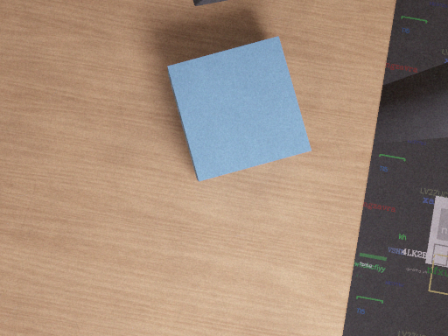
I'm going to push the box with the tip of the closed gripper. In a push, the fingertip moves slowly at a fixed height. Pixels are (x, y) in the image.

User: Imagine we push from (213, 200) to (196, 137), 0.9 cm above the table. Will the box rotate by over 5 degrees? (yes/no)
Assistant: yes
